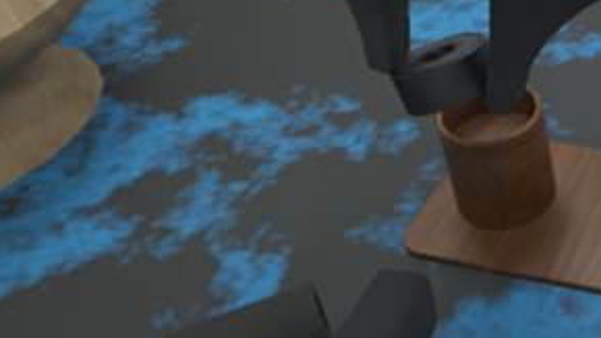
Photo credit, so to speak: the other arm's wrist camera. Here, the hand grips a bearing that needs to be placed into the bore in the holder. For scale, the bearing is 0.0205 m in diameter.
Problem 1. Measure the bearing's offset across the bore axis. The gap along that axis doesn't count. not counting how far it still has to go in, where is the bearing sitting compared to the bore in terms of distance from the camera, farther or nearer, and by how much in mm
nearer, 8 mm
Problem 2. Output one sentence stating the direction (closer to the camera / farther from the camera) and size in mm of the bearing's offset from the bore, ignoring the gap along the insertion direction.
The bearing is 8 mm closer to the camera.
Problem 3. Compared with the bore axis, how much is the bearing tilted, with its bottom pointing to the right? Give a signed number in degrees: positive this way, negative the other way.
+11
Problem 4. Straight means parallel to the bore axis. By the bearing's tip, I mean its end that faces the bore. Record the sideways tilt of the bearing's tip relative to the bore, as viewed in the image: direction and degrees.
Right, 11°
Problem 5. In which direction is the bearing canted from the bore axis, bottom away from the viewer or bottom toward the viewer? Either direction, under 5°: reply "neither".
Toward
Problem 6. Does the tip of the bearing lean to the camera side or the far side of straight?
It leans to the camera side, by 18°.
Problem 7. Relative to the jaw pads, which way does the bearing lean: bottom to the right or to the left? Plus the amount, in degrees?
Right, 35°
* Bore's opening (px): (488, 110)
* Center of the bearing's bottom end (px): (454, 91)
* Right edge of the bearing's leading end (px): (500, 72)
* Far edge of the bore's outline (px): (482, 83)
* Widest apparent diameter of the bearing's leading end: 102 px
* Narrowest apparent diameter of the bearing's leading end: 29 px
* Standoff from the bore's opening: 13 mm
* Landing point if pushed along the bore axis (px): (465, 139)
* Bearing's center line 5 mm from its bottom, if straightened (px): (449, 71)
